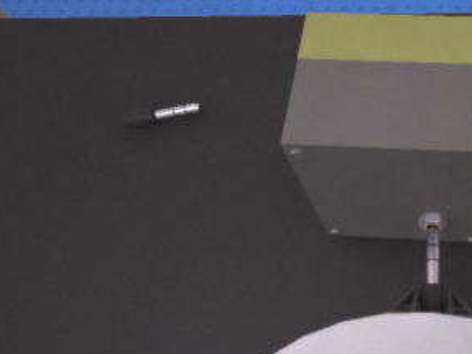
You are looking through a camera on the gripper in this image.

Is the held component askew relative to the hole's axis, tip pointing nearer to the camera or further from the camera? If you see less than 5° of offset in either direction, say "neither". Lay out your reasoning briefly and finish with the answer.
If it were straight, the held component would be seen about 65° from end-on
It's seen about 66° from end-on
Its rear end leans 66 - 65 = 1° further from the camera, so its tip points nearer to the camera
So: neither
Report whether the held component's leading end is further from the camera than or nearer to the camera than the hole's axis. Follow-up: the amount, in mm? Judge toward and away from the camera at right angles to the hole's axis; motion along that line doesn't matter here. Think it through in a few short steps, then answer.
Tip at (432, 229), hole at (432, 227)
Gap along the axis ≈ 2.9 mm
Pushed straight in, it lands at (433, 224)
Its miss has a component of 3.0 px nearer to the camera
Scale that way ≈ 0.85 px/mm
Offset = 3.0 / 0.85 = 3.5 mm
So: 3.5 mm nearer
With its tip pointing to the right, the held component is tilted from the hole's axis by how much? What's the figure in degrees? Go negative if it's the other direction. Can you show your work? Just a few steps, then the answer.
Tip at (432, 229)
30 mm back along its center line: (432, 286)
If it were straight, that would be at (429, 286)
The difference has a component of 3.3 px to the right
At about 2.09 px/mm, that's 3.3 / 2.09 = 1.6 mm
Its rear end leans asin(1.6 / 30) = 3° that way, so its tip points to the left
So: -3
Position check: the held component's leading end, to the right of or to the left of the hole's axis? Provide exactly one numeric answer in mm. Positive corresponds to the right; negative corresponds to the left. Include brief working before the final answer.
Tip at (432, 229), hole at (432, 227)
Gap along the axis ≈ 2.9 mm
Pushed straight in, it lands at (433, 224)
Its miss has a component of 0.4 px to the right
Scale that way ≈ 1.96 px/mm
Offset = 0.4 / 1.96 = 0.2 mm
So: +0.2
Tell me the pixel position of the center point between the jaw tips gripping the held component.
(432, 296)
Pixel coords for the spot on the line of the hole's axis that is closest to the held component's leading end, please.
(432, 232)
